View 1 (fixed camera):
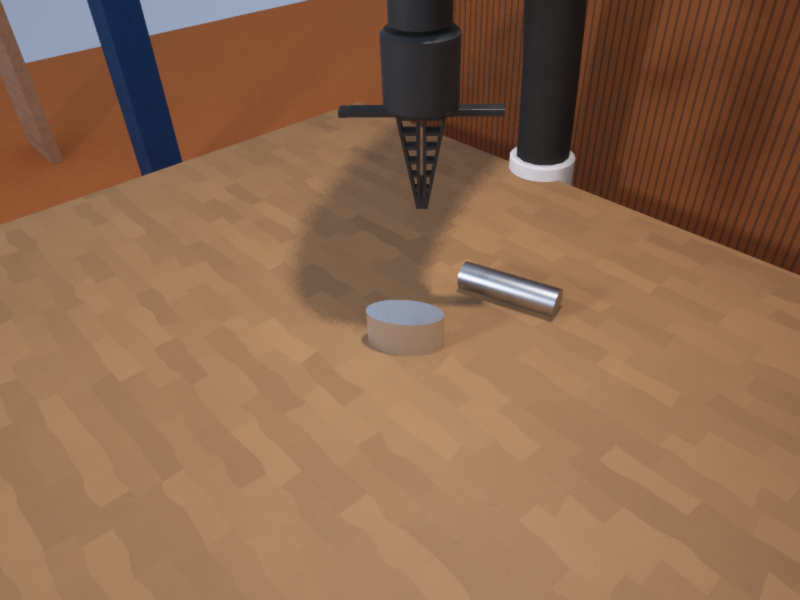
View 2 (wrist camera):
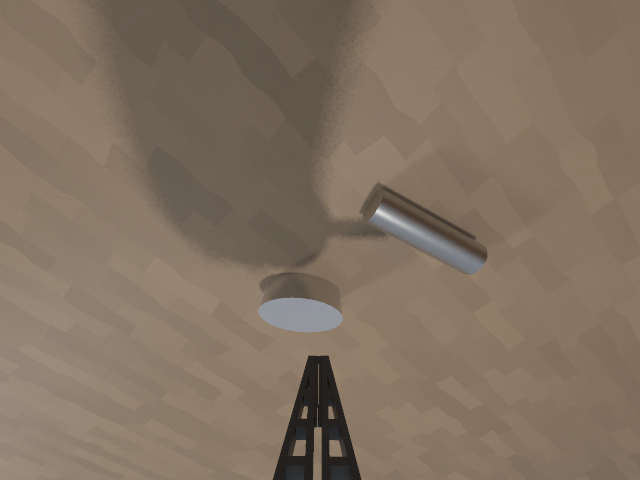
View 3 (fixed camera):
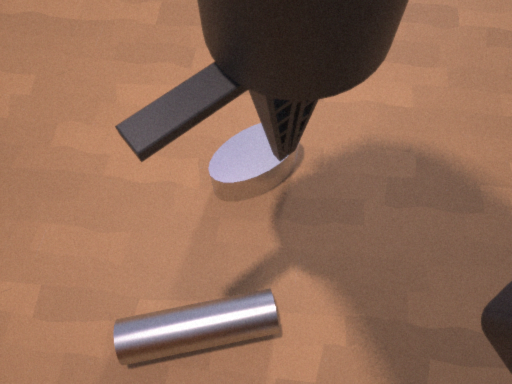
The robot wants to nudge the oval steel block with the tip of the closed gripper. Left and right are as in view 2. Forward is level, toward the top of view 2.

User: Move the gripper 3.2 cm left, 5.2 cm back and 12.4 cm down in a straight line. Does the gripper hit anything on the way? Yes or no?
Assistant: Yes
